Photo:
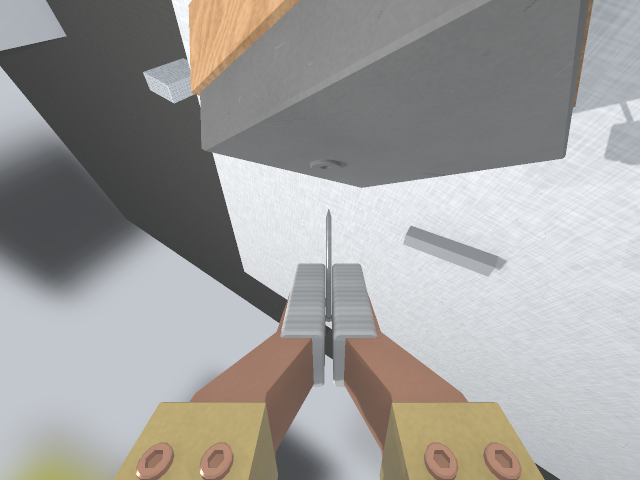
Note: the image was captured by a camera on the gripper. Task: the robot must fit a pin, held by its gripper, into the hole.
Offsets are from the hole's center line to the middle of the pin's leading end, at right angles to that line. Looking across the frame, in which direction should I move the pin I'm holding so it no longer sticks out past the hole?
To the left.
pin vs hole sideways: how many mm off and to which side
1.0 mm, right
